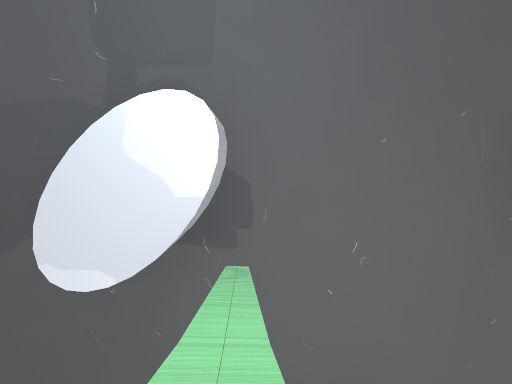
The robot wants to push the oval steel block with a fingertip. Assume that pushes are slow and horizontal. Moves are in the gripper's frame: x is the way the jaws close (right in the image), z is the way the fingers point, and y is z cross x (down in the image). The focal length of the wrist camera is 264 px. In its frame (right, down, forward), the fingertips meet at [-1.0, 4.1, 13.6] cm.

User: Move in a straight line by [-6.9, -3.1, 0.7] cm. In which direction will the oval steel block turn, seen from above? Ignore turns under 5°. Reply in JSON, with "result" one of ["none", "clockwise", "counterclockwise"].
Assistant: {"result": "clockwise"}

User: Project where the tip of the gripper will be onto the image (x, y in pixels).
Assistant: [101, 207]

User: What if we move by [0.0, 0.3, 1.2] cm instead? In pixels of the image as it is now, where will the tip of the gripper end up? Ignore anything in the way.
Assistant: [239, 263]

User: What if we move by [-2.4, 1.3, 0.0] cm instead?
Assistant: [193, 290]
